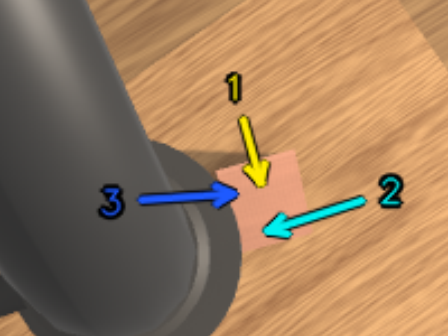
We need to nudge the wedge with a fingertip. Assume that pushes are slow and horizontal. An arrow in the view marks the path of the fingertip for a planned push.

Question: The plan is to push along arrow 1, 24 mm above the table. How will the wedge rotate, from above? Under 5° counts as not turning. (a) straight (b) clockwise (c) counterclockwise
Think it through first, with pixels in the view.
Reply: The push goes from (243, 119) to (260, 183).
In the view, it goes mostly down.
The center of mass is at (262, 191).
The push's line passes through the center of mass.
Pushing down, through the center of mass, slides it with almost no turn.
Answer: a
